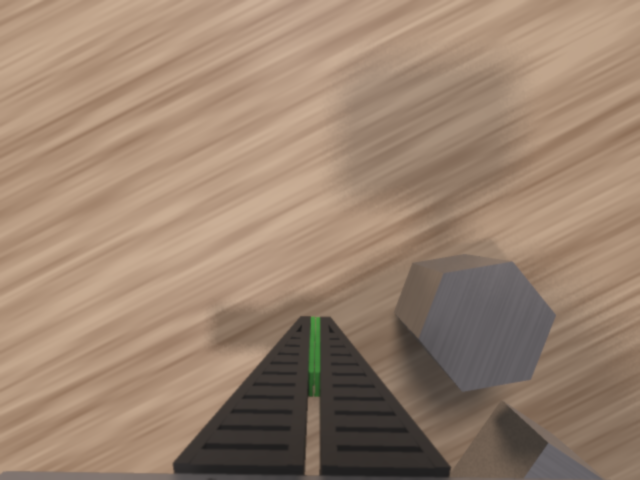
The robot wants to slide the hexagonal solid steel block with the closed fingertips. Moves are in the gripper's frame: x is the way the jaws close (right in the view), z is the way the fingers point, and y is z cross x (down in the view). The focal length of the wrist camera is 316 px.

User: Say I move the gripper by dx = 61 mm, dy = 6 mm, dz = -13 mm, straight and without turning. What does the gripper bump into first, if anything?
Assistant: The hexagonal solid steel block

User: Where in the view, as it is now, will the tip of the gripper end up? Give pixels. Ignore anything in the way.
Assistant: (487, 365)

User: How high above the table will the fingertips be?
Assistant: 24 mm

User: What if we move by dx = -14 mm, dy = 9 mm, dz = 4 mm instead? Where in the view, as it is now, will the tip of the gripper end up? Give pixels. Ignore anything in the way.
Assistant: (281, 341)
